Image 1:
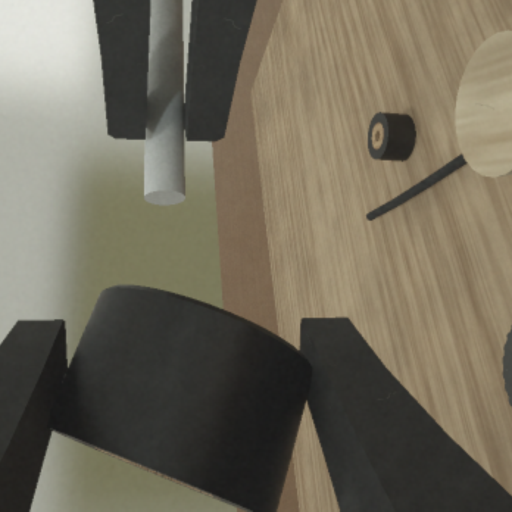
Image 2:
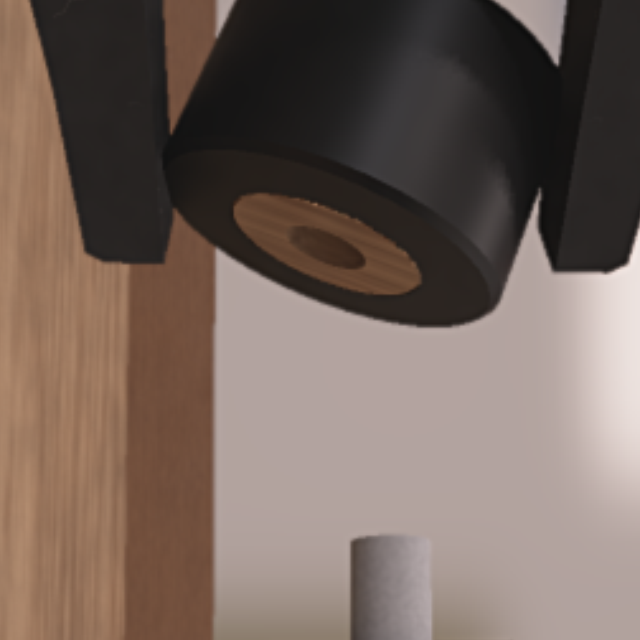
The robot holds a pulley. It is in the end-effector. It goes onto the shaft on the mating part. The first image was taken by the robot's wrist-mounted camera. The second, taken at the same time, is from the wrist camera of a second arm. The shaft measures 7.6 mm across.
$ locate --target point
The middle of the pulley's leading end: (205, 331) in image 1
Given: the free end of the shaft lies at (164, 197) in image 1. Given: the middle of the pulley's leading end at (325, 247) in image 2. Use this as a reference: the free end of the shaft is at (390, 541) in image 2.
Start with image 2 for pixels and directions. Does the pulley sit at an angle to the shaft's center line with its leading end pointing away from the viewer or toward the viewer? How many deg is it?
2° away

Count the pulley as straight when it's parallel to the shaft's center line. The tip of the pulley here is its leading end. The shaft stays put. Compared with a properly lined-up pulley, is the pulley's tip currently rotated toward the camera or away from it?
The tip is rotated 2° away from the camera.

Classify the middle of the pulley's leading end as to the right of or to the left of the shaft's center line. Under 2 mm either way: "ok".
Left

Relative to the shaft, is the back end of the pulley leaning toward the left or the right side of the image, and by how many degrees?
Toward the right side, 21 degrees

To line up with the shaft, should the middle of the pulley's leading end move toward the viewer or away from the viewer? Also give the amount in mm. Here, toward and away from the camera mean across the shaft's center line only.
10 mm away

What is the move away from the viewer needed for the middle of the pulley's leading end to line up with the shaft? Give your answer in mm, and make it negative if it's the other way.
10

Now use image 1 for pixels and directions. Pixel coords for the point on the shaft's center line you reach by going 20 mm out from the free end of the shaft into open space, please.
(164, 308)

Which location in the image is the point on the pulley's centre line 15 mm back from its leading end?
(170, 431)

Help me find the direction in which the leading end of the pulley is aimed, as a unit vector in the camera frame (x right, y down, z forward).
[0.35, -0.84, 0.43]

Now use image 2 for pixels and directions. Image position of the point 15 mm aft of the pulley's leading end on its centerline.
(381, 113)

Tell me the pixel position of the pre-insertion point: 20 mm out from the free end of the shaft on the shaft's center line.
(387, 342)

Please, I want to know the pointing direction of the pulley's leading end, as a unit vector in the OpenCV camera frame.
[-0.34, 0.89, -0.29]

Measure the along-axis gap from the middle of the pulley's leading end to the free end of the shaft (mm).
26

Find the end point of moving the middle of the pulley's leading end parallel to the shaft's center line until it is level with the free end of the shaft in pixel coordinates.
(323, 521)

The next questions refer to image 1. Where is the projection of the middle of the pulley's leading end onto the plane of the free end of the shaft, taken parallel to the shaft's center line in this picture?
(201, 176)
